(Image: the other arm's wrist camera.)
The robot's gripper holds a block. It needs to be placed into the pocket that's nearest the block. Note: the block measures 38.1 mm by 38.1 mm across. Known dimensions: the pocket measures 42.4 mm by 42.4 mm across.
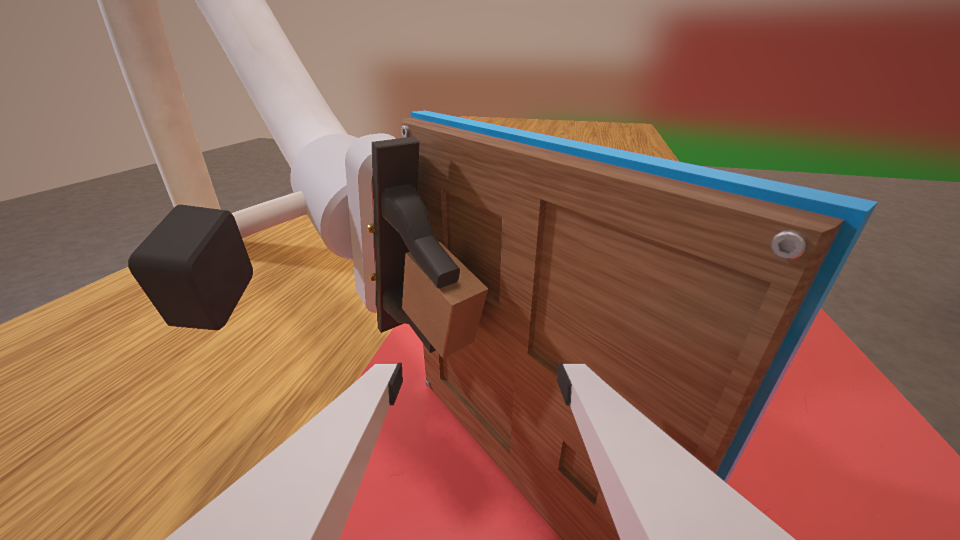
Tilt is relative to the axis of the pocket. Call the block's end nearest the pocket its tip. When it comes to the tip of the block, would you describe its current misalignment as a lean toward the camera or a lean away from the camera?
Away
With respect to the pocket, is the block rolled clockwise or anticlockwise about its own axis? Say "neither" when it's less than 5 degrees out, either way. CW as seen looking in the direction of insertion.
Clockwise
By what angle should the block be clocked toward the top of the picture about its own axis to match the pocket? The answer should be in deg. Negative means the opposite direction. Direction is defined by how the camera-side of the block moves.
15.2
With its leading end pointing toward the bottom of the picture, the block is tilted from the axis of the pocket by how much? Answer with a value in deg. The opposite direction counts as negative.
-1.4
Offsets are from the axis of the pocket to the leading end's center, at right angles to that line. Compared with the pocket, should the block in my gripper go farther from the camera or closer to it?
It should go closer to the camera.
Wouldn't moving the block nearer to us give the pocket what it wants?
Yes
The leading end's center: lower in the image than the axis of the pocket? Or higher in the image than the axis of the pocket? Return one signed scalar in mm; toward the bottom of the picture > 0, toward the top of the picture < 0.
18.5
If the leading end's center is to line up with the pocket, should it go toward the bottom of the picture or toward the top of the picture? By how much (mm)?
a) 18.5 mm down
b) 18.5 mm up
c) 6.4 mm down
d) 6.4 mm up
b
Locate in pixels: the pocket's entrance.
[469, 247]
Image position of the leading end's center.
[458, 292]
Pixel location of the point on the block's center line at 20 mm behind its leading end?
[424, 306]
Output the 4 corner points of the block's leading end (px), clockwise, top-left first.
[441, 243], [488, 288], [474, 339], [433, 294]
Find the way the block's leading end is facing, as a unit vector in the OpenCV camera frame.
[0.76, -0.32, 0.57]
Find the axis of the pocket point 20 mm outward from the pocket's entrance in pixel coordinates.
[433, 259]
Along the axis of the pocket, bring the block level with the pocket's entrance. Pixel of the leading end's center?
[467, 288]
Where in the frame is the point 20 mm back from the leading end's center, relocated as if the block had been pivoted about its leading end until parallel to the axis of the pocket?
[423, 305]
